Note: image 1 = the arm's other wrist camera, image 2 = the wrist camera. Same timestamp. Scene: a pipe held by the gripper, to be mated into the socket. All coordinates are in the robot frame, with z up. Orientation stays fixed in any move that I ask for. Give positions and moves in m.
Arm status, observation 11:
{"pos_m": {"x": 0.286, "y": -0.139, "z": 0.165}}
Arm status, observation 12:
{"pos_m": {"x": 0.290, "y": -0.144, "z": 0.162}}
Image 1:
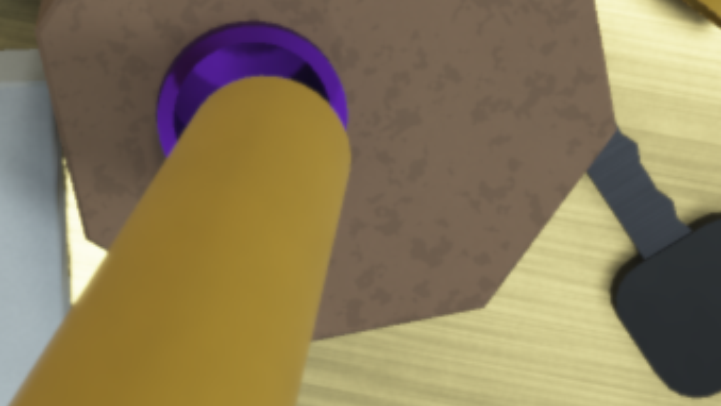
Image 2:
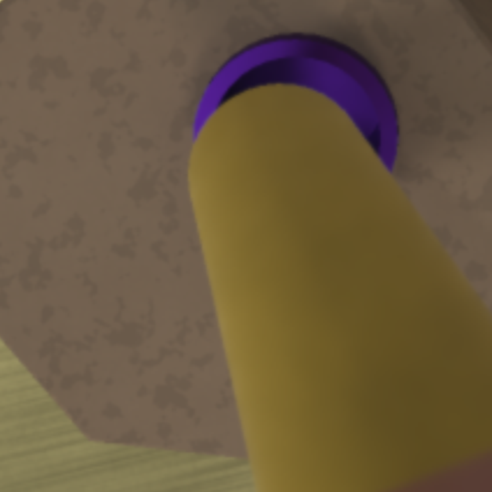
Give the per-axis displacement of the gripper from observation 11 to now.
{"x": 0.004, "y": -0.005, "z": -0.003}

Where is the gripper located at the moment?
{"x": 0.290, "y": -0.144, "z": 0.162}
